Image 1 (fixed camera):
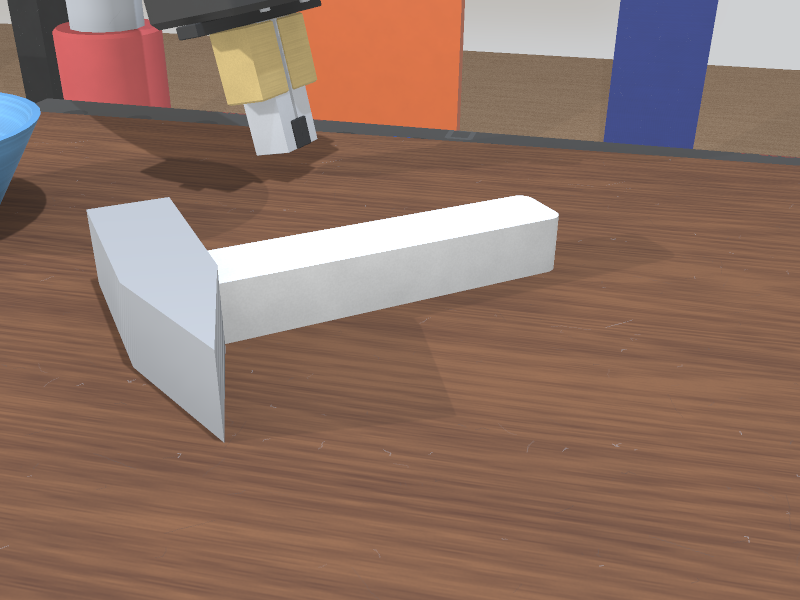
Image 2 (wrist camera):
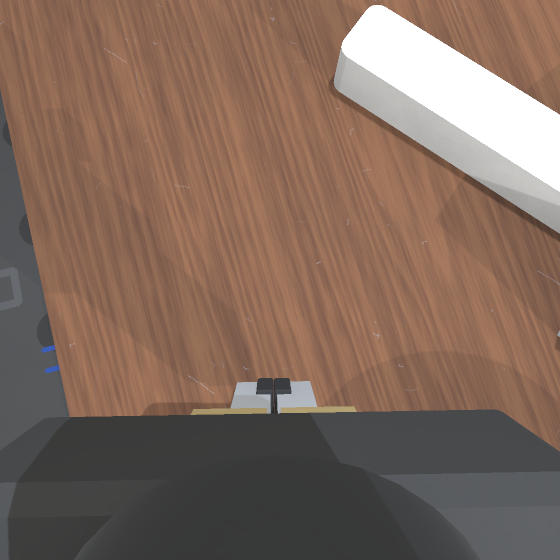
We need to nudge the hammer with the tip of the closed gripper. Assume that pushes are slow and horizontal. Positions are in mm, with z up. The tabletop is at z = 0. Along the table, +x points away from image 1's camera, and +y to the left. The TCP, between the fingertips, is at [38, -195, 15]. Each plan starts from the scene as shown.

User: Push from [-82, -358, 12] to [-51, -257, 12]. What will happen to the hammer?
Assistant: It slides, and turns counterclockwise by about 30° (seen from above).

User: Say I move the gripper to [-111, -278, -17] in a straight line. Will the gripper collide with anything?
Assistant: Yes

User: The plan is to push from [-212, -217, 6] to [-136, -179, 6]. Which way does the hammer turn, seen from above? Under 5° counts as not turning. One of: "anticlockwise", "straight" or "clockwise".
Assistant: clockwise

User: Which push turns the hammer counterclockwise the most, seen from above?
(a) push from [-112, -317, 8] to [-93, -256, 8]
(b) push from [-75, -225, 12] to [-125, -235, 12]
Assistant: (a)

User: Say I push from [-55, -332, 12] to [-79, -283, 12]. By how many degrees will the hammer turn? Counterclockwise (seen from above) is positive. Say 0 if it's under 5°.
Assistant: 0
